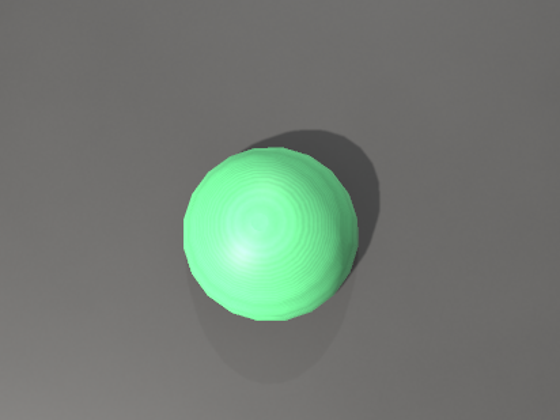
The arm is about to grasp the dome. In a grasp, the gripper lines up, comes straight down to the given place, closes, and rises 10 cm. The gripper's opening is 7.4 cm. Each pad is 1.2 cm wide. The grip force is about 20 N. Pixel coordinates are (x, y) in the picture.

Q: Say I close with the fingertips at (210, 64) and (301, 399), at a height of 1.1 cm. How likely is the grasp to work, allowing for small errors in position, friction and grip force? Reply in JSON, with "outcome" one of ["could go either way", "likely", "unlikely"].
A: {"outcome": "could go either way"}
